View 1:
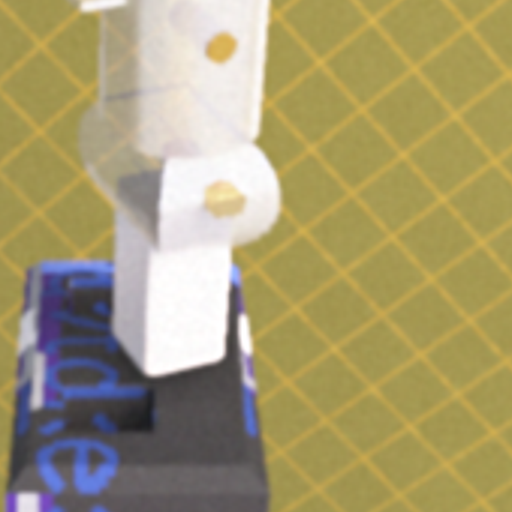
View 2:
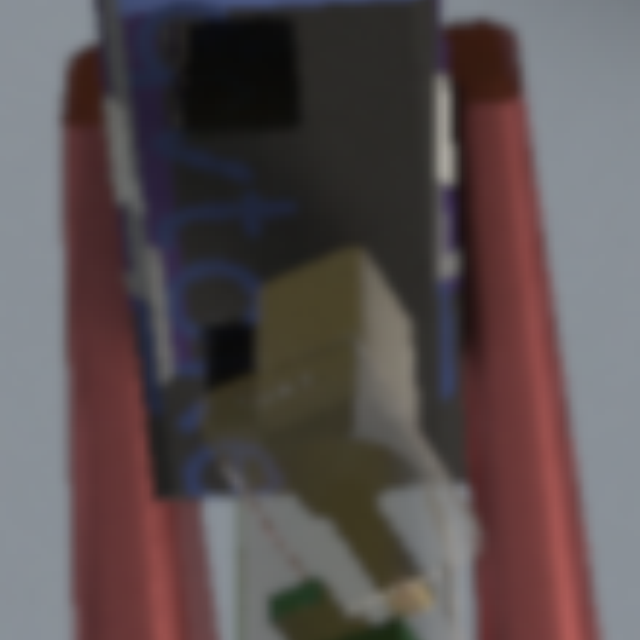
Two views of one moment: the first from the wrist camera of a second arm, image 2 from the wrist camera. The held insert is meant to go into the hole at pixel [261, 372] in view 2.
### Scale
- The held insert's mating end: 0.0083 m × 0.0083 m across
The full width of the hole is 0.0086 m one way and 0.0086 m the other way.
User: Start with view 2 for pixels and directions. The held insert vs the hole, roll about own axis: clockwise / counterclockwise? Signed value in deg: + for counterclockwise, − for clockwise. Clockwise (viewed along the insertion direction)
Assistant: 23.7
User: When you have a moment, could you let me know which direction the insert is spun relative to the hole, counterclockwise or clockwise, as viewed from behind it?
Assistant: Counterclockwise
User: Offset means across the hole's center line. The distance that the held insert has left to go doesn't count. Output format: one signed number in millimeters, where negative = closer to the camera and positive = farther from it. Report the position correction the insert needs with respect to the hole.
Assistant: 7.4
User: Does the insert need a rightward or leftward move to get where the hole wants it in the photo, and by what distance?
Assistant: Leftward, 5.0 mm
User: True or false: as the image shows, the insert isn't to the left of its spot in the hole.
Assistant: True
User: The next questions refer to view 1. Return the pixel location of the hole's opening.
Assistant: (108, 408)
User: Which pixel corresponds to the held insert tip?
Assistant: (167, 345)
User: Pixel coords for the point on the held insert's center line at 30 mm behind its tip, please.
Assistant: (180, 62)
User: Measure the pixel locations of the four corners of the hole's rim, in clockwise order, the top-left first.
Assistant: (64, 385), (153, 385), (155, 431), (62, 431)
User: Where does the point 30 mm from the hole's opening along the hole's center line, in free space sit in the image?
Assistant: (108, 108)
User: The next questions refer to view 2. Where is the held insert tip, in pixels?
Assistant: (333, 305)
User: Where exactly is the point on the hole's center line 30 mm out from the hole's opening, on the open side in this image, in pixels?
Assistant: (253, 609)
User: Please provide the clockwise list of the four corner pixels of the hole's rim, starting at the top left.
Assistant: (196, 324), (317, 317), (325, 419), (207, 426)
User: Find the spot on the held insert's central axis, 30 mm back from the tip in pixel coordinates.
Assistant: (346, 581)
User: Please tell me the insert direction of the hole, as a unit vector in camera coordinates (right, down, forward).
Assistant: [-0.01, -0.55, 0.83]
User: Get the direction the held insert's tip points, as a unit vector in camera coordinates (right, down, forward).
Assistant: [-0.03, -0.64, 0.77]
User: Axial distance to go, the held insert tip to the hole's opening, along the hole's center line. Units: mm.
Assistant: 3.0 mm
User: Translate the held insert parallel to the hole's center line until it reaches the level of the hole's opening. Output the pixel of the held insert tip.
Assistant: (333, 285)
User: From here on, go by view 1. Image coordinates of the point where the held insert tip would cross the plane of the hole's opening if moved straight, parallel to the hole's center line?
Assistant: (166, 372)
